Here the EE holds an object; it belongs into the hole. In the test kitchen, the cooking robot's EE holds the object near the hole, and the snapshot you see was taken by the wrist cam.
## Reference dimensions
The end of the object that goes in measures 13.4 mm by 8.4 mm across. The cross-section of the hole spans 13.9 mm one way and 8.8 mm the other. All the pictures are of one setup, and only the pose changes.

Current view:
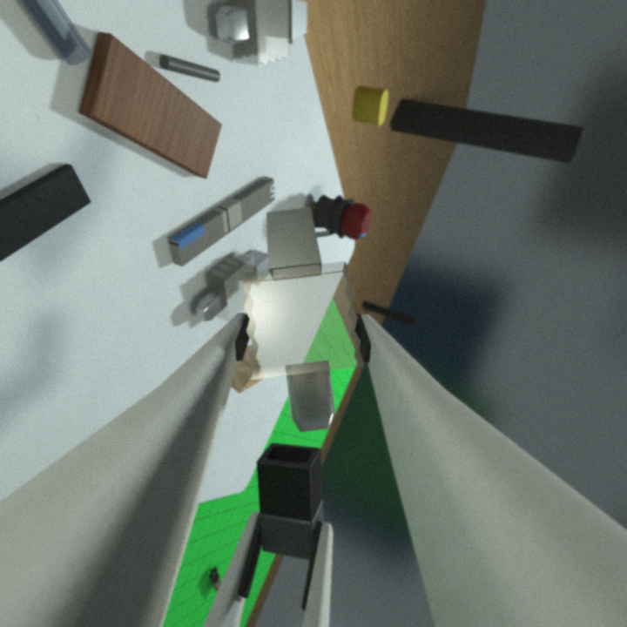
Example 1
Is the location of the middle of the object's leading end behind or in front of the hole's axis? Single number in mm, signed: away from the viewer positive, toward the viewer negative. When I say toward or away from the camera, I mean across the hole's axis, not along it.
-7.4
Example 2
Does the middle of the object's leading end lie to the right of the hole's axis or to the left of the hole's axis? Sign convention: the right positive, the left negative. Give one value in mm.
8.4
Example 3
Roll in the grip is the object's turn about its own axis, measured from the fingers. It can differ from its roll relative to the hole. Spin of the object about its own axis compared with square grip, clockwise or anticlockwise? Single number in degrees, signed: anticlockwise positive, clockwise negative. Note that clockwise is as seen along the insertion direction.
-2
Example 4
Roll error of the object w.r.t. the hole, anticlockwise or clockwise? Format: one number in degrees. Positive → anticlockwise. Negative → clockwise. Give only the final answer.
17
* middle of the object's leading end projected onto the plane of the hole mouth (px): (316, 464)
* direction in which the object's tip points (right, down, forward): [0.12, 0.98, -0.15]

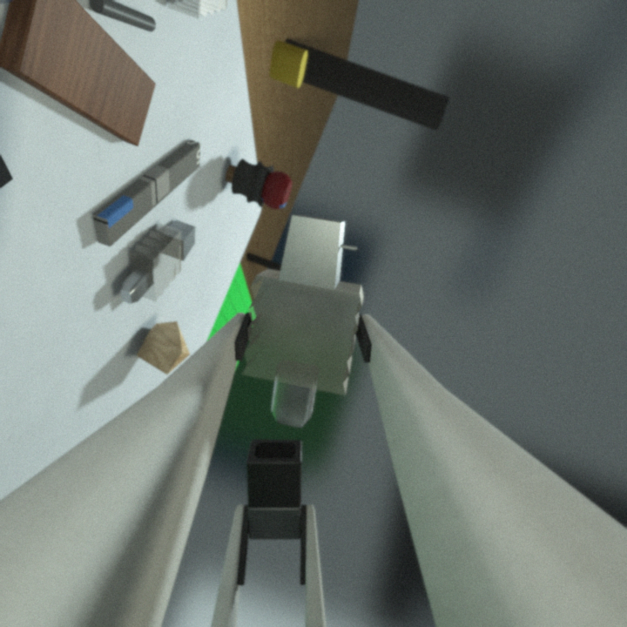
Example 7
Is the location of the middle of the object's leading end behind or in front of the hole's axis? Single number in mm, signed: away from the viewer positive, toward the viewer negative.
1.8
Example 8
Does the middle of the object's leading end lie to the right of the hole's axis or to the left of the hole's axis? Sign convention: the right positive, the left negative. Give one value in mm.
5.2
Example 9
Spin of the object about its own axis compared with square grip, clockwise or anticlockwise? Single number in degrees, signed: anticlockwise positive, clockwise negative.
-10
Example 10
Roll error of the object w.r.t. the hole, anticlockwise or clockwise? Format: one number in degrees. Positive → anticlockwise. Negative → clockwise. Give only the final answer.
-10
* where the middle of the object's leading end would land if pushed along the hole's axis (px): (290, 446)
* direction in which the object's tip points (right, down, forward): [-0.14, 0.95, 0.27]

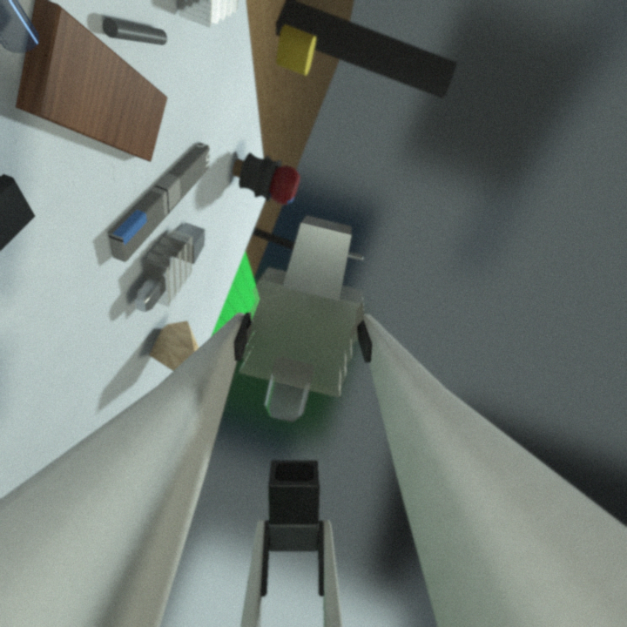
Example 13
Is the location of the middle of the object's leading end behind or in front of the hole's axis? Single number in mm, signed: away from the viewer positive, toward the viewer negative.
4.5
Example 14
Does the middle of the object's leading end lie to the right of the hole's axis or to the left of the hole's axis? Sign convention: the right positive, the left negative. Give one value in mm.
-4.2
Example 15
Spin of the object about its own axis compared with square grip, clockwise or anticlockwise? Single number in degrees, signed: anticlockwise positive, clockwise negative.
-7
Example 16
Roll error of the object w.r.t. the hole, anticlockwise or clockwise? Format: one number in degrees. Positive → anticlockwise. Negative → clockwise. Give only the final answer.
-6
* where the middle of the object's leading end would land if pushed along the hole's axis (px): (283, 463)
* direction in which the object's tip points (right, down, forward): [-0.22, 0.89, 0.39]

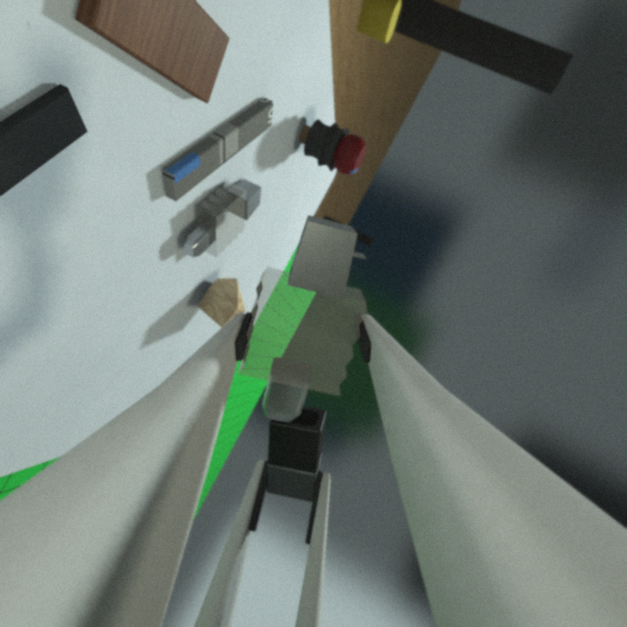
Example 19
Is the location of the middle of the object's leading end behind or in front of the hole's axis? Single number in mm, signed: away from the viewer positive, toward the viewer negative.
-1.8
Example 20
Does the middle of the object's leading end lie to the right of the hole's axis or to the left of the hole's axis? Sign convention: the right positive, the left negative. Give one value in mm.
-6.8
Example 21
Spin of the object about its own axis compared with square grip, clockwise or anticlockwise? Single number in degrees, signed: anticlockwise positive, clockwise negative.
0
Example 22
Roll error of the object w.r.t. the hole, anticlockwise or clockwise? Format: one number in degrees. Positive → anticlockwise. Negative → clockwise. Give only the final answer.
12
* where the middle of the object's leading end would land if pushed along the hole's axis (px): (279, 417)
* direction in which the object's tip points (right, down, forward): [-0.25, 0.90, 0.35]

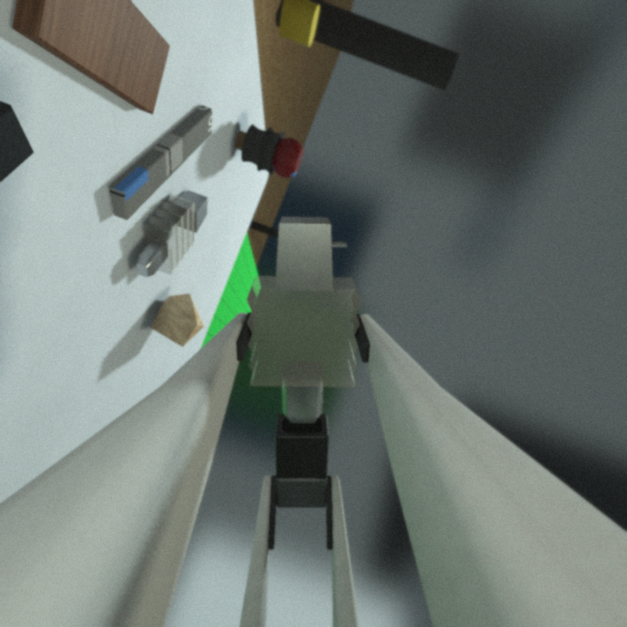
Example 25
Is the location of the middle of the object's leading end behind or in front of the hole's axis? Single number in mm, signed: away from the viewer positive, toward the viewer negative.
0.0
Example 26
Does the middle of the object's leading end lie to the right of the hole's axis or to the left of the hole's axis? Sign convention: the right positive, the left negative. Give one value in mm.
0.0
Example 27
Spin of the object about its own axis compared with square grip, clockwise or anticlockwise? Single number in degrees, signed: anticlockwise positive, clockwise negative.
0
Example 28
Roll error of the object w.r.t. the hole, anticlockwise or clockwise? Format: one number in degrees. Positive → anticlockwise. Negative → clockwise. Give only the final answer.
0
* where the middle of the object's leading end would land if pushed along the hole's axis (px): (302, 424)
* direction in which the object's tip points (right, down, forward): [-0.02, 0.93, 0.36]

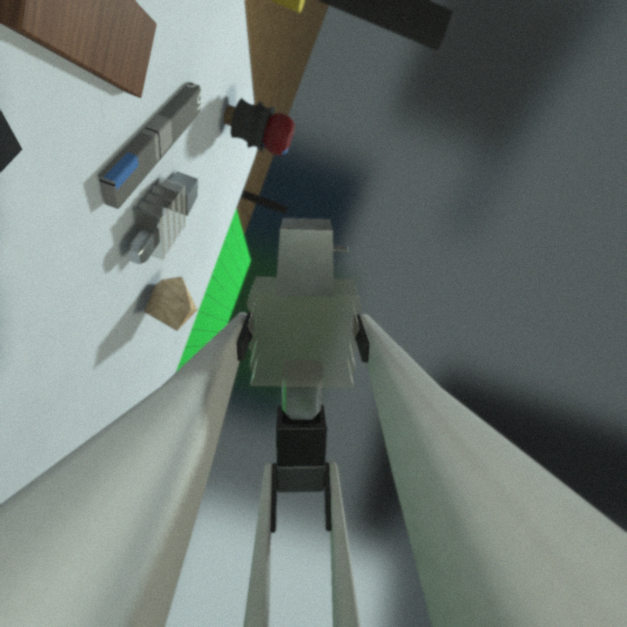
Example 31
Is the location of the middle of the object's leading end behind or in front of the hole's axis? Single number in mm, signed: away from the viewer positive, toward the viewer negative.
-2.1
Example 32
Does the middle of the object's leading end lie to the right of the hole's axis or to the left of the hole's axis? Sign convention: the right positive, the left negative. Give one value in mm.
0.0
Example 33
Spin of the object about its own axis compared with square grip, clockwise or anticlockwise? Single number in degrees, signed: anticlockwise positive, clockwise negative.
0
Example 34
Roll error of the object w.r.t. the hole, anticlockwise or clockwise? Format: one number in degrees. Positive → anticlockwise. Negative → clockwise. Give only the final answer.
-2
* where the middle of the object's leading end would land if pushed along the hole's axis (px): (301, 420)
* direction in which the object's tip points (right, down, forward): [-0.03, 0.90, 0.44]

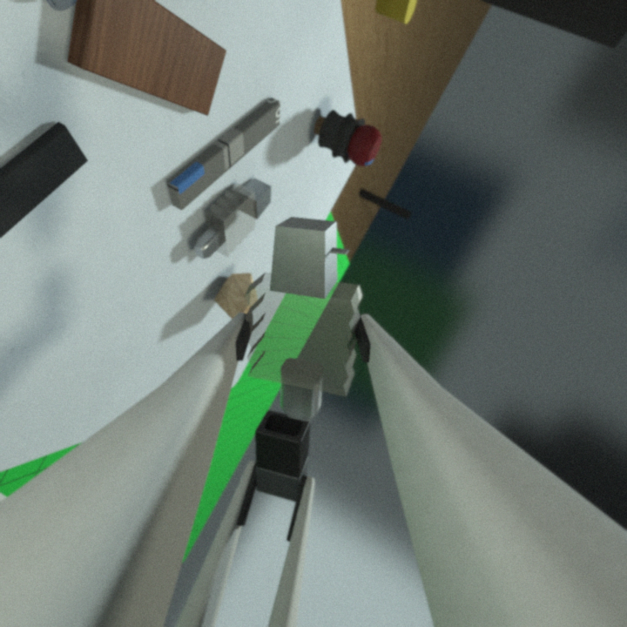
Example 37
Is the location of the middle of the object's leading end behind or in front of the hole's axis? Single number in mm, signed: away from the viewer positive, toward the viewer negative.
-5.7
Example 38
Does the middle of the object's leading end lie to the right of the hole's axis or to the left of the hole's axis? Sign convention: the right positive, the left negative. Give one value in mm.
6.2
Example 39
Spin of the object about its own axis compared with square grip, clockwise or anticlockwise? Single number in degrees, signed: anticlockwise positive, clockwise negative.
-17
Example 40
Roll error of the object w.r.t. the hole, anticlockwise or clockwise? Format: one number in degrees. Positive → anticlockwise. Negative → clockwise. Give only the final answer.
0
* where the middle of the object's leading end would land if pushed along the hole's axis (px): (299, 436)
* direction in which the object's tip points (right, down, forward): [-0.04, 0.90, 0.43]

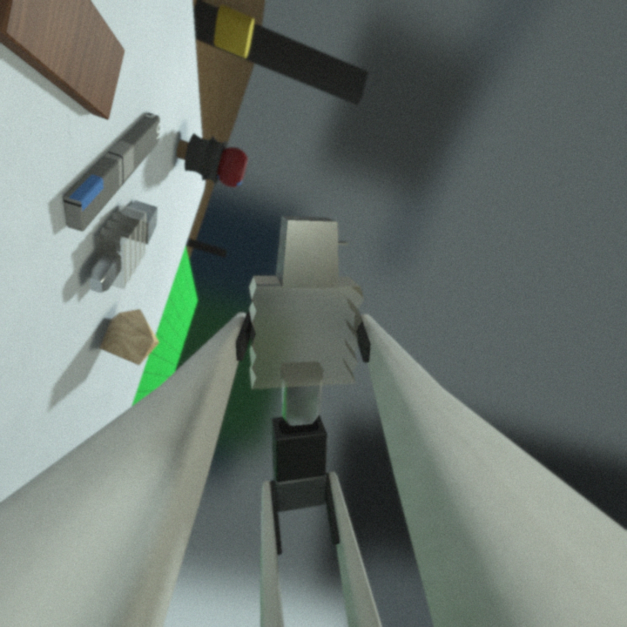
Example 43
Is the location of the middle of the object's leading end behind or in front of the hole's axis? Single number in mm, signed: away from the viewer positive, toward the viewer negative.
-2.9
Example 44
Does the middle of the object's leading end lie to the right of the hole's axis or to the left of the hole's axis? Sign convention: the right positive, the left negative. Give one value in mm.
0.3
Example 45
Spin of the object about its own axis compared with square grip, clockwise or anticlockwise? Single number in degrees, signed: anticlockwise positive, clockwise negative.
10
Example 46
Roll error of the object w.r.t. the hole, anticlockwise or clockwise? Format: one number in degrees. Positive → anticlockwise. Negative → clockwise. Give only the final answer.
-1
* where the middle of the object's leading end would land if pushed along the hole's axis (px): (299, 430)
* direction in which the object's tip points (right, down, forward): [-0.05, 0.95, 0.32]
